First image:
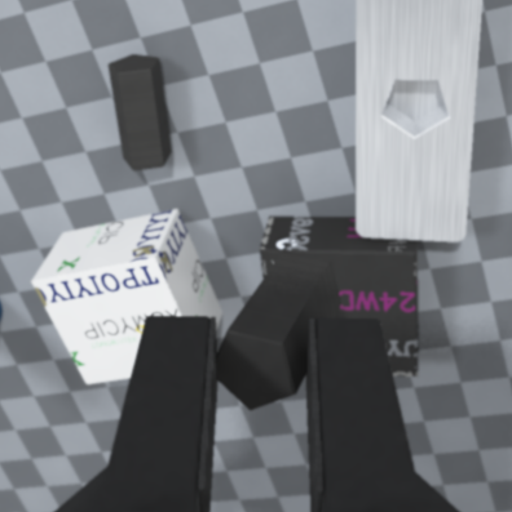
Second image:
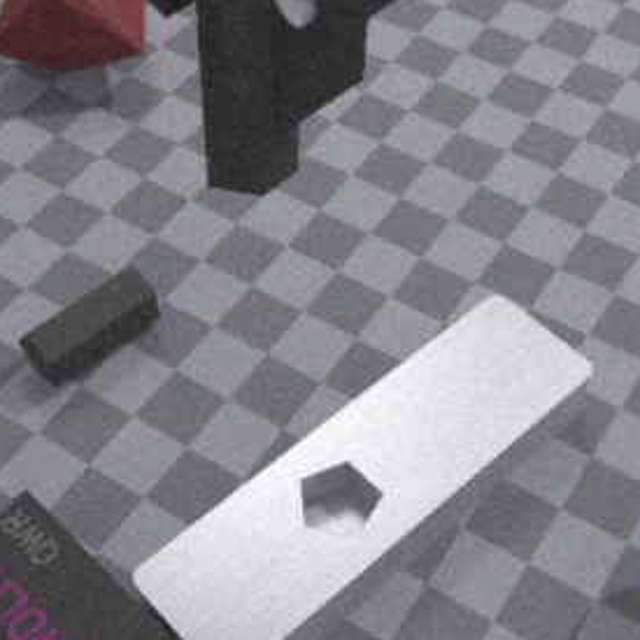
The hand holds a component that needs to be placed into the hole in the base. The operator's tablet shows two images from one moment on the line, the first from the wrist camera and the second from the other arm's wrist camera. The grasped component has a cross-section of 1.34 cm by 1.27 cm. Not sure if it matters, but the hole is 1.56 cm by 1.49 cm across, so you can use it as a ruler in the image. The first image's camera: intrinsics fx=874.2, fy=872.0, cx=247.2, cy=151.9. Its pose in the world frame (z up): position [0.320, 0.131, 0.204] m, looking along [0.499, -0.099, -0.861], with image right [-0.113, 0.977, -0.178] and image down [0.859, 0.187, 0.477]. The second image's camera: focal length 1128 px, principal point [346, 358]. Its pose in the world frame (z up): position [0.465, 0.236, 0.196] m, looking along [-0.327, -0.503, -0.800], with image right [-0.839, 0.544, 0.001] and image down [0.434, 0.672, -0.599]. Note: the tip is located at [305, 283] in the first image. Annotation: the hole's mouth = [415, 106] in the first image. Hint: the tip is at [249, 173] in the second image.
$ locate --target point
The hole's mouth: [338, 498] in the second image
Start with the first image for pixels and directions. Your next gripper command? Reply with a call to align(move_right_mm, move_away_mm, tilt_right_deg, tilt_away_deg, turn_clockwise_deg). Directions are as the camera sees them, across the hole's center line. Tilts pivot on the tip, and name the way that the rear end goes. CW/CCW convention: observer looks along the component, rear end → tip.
align(17.5, -2.2, 9, 9, -4)
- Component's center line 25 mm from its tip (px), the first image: [259, 359]
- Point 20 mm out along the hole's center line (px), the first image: [414, 146]
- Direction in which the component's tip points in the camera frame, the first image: [0.33, -0.31, 0.89]
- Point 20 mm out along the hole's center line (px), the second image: [338, 439]
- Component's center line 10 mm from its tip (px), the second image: [246, 109]
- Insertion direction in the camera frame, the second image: [0.00, 0.60, 0.80]
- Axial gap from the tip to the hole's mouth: 70.1 mm
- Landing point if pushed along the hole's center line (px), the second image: [273, 441]
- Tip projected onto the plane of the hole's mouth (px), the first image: [340, 107]
